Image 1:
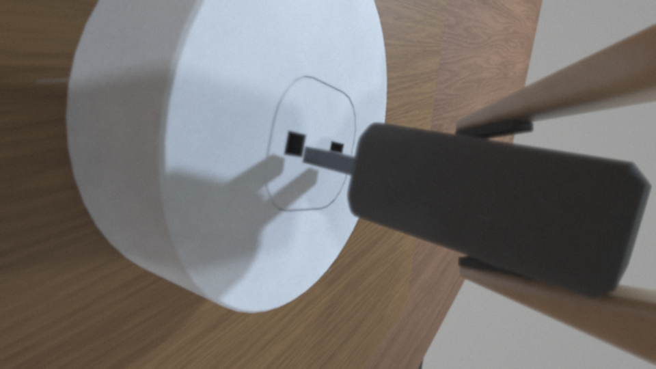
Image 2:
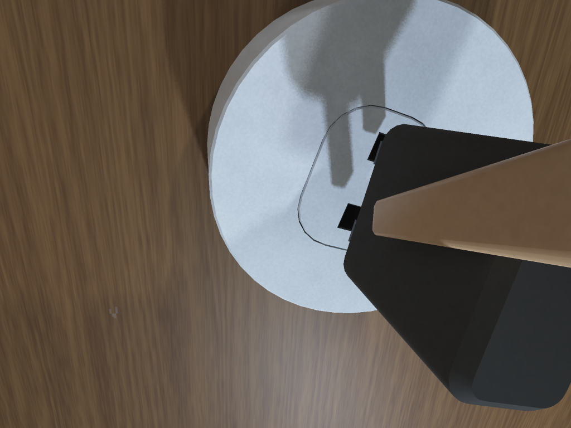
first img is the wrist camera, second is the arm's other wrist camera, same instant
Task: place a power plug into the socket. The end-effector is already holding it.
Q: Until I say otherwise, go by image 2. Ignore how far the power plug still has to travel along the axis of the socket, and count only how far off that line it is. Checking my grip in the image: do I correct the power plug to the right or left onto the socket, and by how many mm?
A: Right, 1.5 mm
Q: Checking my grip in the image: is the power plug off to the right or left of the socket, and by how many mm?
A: Left, 1.5 mm
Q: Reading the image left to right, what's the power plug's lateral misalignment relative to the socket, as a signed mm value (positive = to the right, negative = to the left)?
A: -1.5 mm
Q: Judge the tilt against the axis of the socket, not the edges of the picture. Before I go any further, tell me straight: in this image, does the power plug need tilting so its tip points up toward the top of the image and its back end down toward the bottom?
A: Yes
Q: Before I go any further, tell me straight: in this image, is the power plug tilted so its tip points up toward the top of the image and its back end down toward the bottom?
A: No
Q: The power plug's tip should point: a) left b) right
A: b
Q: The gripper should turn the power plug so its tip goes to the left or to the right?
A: So the tip goes to the right.
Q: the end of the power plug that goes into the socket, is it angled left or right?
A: left
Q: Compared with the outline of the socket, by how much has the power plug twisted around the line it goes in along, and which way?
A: Anticlockwise, 1.7°.
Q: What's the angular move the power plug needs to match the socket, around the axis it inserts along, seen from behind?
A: 1.7 degrees clockwise
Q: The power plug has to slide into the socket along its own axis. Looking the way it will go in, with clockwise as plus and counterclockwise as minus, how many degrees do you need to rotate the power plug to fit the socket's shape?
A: +1.7°
